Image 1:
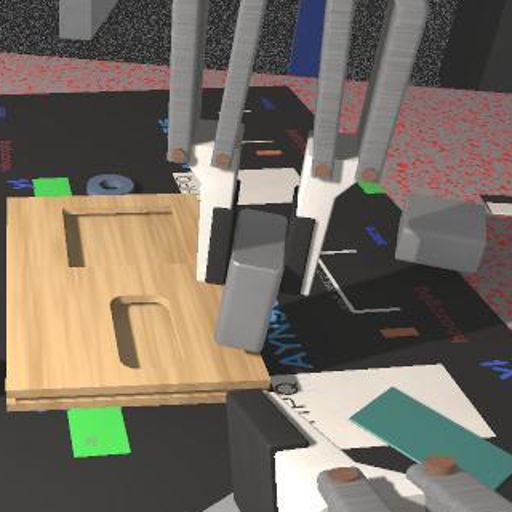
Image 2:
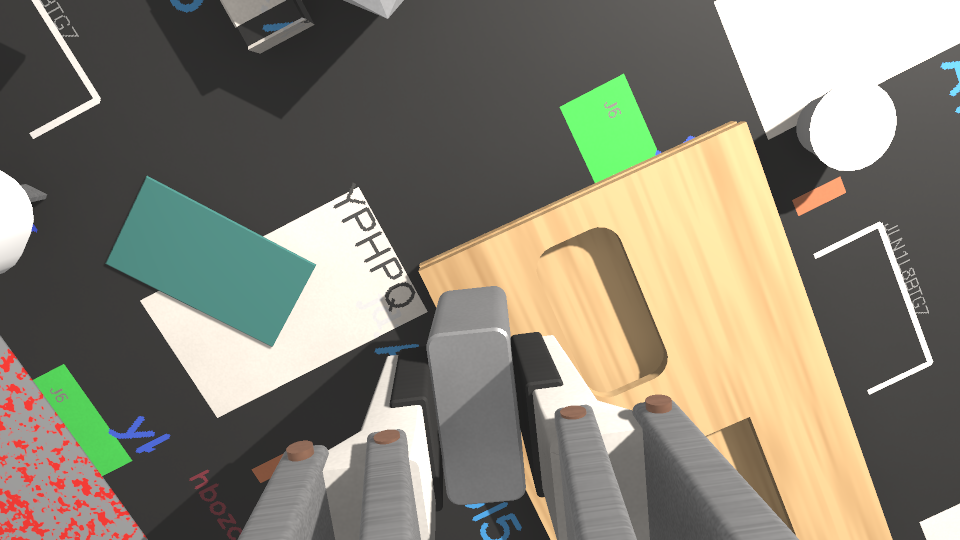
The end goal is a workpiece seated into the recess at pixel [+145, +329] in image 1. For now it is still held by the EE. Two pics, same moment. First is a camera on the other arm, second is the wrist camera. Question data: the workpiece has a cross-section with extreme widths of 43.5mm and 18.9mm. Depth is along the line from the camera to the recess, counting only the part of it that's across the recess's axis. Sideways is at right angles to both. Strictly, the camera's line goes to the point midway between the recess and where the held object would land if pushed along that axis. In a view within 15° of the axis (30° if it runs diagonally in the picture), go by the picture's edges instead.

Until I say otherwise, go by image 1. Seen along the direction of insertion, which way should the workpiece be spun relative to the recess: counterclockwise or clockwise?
It should be spun counterclockwise.
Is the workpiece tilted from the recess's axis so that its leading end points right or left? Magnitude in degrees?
4° left
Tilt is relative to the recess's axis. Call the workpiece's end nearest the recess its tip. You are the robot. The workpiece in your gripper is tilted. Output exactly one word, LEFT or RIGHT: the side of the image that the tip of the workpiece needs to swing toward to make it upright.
RIGHT
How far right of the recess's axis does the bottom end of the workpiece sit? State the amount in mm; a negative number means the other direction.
38.2
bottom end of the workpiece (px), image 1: (241, 317)
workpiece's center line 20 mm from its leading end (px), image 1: (251, 276)
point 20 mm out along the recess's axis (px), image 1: (148, 289)
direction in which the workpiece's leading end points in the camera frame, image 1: [-0.07, 0.79, 0.61]
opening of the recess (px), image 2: (603, 314)
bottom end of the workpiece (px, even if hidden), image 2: (479, 361)
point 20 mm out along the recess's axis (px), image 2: (620, 336)
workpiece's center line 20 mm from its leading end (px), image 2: (478, 389)
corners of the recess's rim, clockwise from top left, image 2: (529, 257), (612, 219), (674, 369), (595, 404)
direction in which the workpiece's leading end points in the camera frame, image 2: [0.02, -0.23, 0.97]
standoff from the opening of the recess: 8.7 mm
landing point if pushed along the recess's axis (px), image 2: (478, 351)
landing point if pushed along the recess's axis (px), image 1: (238, 334)
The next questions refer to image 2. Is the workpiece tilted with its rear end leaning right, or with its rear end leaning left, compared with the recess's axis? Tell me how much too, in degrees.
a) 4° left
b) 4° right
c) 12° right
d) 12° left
a
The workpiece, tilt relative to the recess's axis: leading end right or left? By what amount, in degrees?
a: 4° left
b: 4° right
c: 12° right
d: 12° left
b
